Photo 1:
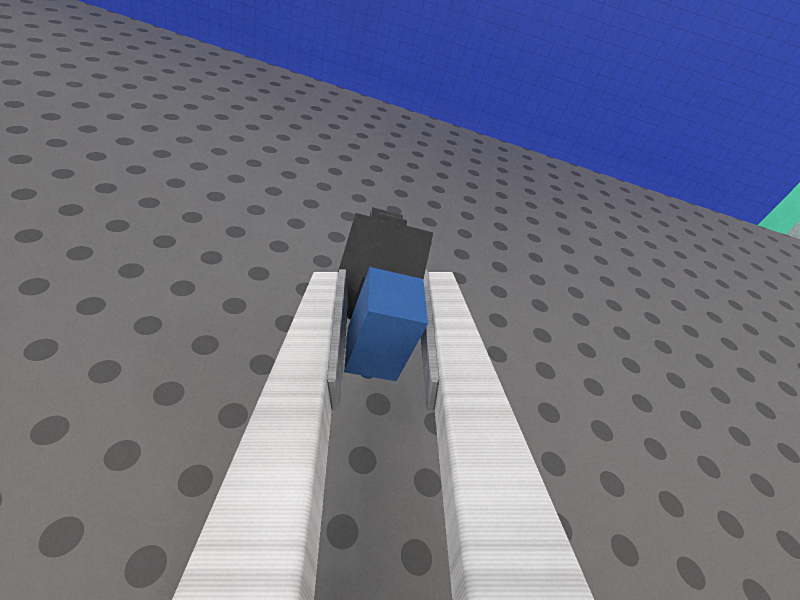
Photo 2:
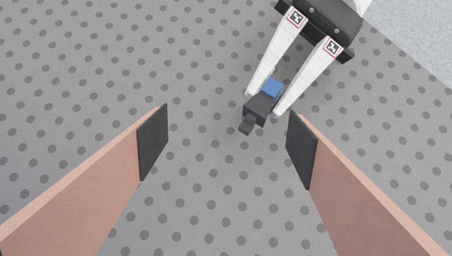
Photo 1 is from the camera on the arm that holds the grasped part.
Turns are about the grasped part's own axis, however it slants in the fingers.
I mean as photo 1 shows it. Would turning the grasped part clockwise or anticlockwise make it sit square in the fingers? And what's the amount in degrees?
16.7° anticlockwise
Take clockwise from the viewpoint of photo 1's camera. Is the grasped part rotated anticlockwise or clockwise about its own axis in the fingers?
clockwise
